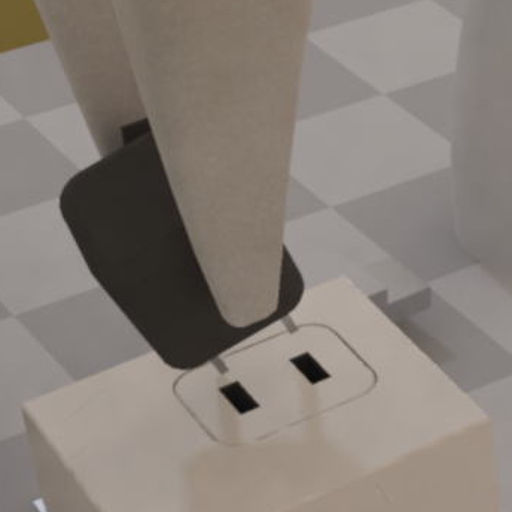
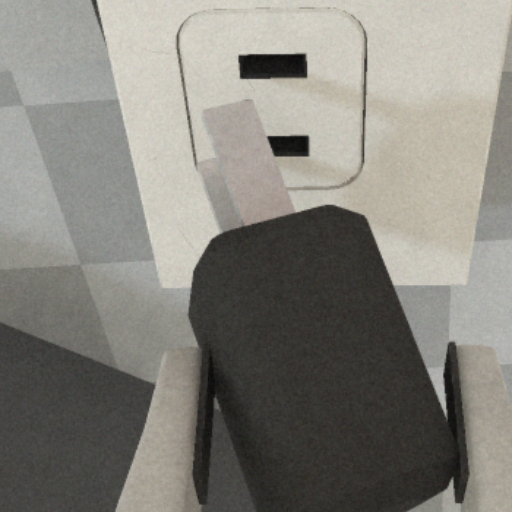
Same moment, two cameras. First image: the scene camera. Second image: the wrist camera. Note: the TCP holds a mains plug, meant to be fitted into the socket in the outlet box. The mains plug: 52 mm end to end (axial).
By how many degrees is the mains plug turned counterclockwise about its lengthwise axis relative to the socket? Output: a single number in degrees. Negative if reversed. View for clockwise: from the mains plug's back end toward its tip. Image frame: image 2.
-7

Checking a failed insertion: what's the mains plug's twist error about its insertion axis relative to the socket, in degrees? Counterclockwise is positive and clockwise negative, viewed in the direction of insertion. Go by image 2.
-7°

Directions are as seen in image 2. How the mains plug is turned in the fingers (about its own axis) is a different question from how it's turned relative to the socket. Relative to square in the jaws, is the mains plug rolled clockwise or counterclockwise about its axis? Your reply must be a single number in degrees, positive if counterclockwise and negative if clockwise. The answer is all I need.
-11

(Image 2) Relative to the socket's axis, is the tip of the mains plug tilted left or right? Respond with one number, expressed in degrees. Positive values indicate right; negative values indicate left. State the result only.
-22

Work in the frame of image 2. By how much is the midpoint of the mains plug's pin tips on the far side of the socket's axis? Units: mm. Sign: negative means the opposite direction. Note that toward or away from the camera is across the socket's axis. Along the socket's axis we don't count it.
0.7

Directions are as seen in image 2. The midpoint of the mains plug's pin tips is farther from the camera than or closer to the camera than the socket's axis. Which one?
Farther

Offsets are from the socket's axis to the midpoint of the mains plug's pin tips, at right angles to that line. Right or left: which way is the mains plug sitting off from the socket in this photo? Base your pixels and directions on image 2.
left

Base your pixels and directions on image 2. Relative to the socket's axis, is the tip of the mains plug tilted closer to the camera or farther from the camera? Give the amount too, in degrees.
Closer, 21°

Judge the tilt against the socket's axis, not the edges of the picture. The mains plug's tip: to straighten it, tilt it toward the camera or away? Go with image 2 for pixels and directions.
Away, by 21°.
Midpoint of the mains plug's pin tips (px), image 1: (252, 338)
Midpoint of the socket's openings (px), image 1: (274, 382)
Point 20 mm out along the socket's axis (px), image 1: (258, 280)
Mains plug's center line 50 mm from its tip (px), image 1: (150, 197)
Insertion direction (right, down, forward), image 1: [0.06, 0.84, 0.54]
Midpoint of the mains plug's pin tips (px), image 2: (222, 133)
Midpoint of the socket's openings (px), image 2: (275, 108)
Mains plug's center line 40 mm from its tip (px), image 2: (331, 427)
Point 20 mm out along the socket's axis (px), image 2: (271, 219)
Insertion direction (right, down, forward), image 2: [0.00, -0.82, 0.58]
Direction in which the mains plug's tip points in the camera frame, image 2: [-0.34, -0.92, 0.21]
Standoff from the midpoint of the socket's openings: 4.8 mm
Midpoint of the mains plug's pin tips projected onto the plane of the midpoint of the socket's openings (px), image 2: (224, 108)
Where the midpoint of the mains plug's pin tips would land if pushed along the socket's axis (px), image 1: (256, 362)
